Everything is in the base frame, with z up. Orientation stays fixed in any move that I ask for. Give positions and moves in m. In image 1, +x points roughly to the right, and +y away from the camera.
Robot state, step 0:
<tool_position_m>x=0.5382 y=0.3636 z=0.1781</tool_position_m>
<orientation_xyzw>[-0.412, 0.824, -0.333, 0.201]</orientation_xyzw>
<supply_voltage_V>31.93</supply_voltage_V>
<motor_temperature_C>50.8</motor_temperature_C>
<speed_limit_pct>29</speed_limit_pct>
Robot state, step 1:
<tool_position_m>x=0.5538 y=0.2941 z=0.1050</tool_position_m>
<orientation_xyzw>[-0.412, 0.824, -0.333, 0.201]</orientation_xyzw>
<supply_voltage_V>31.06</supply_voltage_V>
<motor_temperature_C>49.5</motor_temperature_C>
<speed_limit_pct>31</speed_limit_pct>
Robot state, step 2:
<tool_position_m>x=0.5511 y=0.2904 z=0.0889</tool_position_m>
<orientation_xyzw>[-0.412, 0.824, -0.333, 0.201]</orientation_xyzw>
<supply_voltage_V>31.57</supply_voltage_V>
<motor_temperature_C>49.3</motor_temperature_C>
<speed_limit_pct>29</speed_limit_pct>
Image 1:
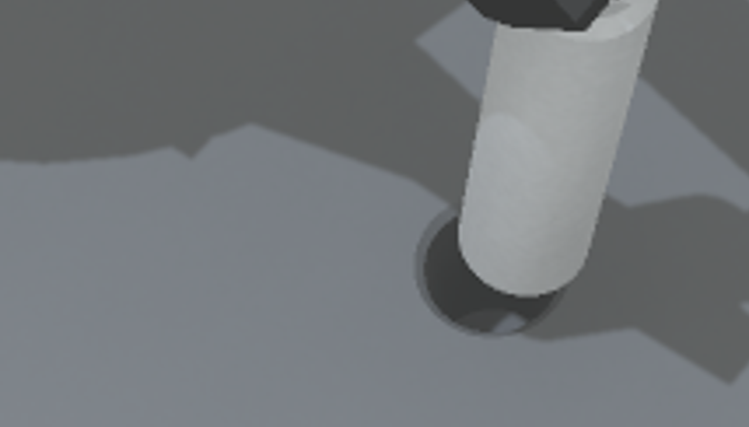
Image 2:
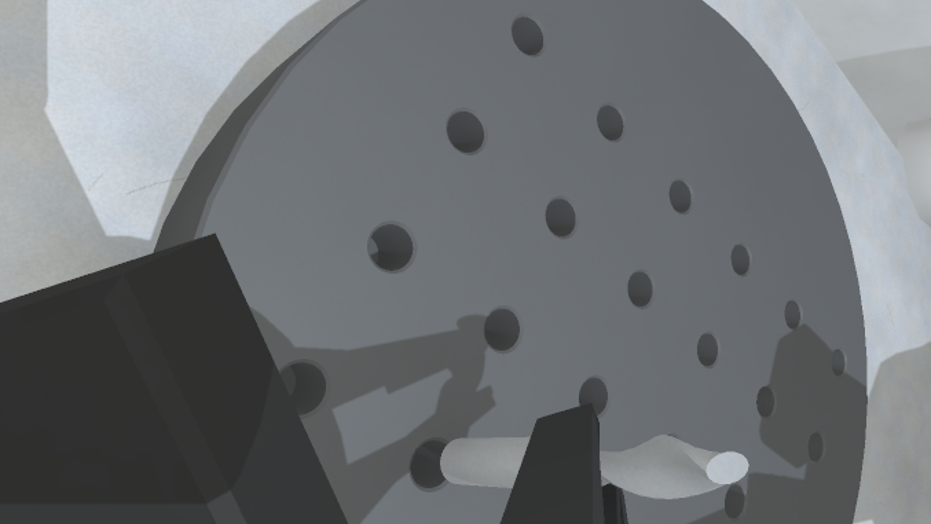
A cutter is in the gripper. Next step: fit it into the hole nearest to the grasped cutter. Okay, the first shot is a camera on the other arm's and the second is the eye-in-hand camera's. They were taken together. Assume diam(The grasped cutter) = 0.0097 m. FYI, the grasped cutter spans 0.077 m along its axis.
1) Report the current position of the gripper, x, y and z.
x=0.5511 y=0.2904 z=0.0889
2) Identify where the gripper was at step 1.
x=0.5538 y=0.2941 z=0.1050
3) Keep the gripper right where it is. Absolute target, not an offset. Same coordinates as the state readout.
x=0.5511 y=0.2904 z=0.0889
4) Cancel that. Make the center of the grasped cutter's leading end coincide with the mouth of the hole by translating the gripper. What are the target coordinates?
x=0.5488 y=0.2918 z=0.0823
